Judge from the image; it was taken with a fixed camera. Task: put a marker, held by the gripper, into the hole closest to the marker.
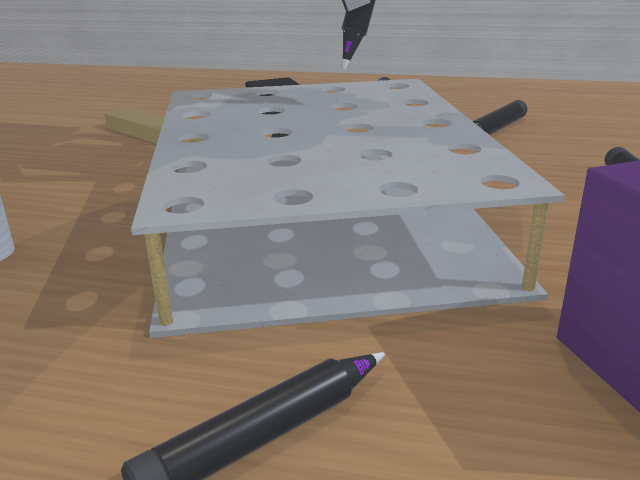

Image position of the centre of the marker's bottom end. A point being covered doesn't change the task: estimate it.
[343, 69]
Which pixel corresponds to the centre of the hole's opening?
[344, 106]
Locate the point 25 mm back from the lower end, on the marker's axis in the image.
[356, 20]
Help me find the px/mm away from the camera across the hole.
0.5
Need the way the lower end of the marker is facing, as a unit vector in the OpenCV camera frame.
[-0.26, 0.95, 0.15]
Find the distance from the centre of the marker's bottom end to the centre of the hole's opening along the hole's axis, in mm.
19.7 mm
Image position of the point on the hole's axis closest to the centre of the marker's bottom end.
[344, 69]
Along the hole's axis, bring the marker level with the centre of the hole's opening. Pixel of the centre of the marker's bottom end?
[344, 106]
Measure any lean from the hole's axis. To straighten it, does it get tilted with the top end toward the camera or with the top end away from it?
Top toward
